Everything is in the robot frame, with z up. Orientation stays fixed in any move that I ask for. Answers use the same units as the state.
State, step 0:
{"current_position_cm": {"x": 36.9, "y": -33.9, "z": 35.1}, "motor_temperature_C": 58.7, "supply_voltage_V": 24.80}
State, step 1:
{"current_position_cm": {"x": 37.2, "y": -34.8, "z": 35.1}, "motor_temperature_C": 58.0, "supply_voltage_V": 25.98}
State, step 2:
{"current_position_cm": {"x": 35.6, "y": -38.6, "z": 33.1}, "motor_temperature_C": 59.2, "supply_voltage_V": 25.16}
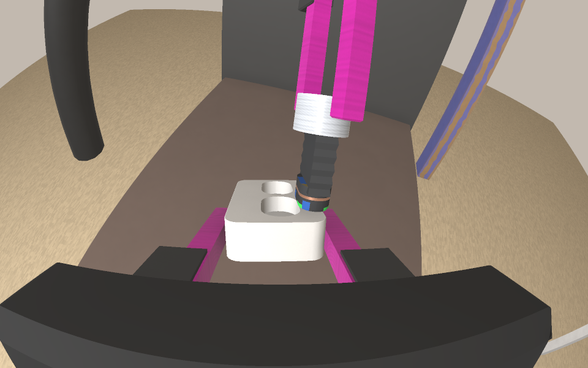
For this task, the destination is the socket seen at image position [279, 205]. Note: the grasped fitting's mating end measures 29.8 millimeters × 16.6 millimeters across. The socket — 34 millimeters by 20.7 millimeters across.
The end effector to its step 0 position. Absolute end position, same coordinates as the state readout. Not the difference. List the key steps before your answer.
Now at {"x": 35.6, "y": -38.6, "z": 33.1}
Move by {"x": 1.3, "y": 4.7, "z": 2.0}
x: 35.6 + 1.3 = 36.9
y: -38.6 + 4.7 = -33.9
z: 33.1 + 2.0 = 35.1
So: {"x": 36.9, "y": -33.9, "z": 35.1}

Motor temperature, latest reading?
59.2 C
